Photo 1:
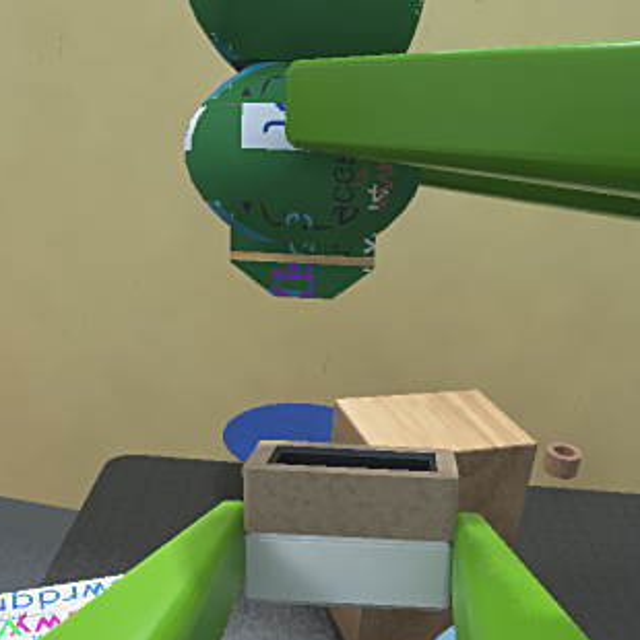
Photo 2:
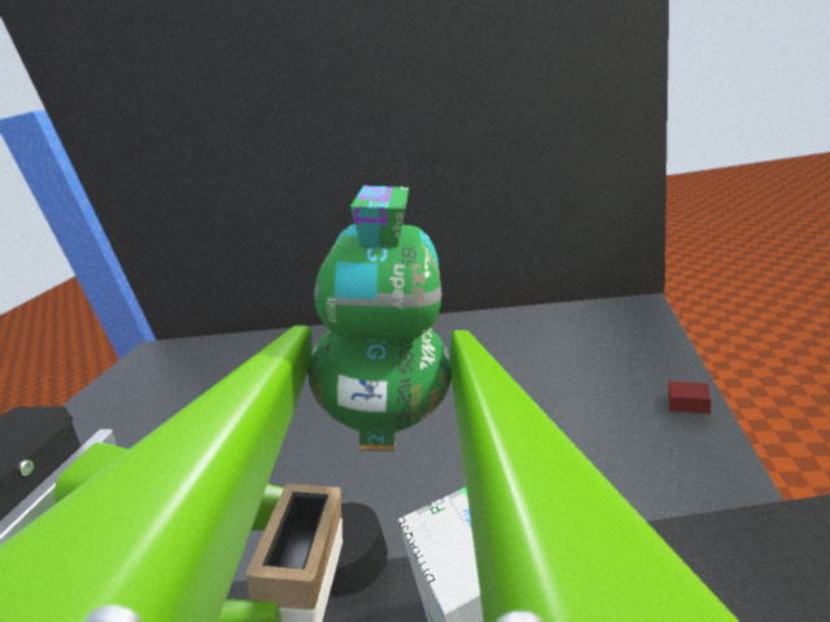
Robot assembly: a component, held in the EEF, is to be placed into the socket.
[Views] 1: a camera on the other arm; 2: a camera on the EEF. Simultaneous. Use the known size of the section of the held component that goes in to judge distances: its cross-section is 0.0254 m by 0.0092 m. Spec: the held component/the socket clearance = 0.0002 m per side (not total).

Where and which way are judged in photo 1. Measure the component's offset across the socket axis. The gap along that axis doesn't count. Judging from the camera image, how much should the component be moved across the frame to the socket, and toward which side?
10 mm toward the right

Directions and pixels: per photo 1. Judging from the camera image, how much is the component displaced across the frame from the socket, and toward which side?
10 mm toward the left

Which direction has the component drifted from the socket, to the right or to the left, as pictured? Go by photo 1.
It has drifted to the left.

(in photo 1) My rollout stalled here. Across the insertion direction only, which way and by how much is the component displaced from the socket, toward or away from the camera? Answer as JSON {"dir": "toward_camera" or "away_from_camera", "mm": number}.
{"dir": "away_from_camera", "mm": 23}

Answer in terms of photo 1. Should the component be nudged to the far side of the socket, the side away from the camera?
No
